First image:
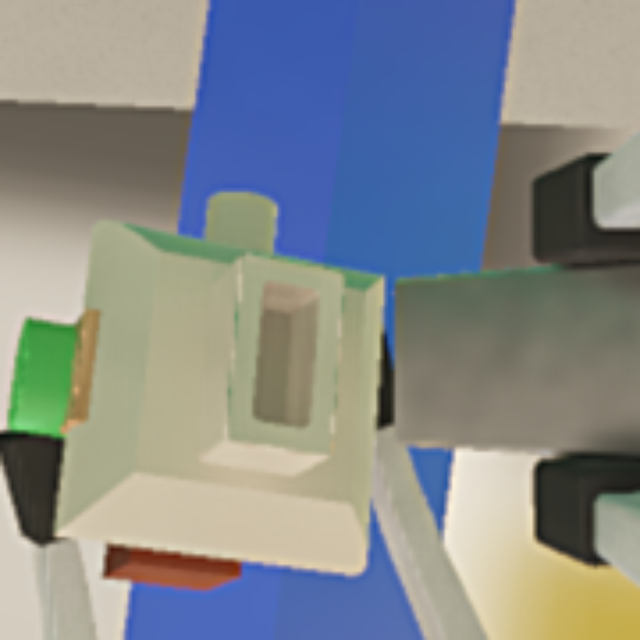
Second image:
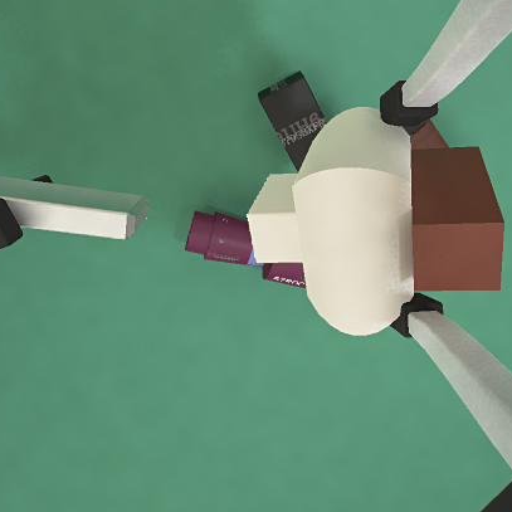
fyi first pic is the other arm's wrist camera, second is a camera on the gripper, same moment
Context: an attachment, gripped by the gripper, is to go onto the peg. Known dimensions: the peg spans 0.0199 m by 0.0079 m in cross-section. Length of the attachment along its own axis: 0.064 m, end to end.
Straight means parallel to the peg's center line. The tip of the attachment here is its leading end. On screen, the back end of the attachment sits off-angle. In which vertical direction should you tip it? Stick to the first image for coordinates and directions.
Up
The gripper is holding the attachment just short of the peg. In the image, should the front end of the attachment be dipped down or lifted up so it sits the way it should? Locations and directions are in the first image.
down
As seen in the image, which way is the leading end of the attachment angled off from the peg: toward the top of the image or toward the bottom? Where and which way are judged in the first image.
top
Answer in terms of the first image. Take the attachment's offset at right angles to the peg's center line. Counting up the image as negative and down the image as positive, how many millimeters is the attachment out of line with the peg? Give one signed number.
-1.2 mm
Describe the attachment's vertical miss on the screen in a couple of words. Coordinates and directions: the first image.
Too far up
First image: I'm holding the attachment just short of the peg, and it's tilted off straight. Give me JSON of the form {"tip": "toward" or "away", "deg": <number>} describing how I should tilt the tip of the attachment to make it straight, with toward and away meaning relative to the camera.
{"tip": "away", "deg": 14}
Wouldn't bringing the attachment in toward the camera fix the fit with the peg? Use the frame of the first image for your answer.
Yes
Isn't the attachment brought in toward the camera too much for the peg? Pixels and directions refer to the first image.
No
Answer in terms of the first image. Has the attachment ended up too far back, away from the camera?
Yes
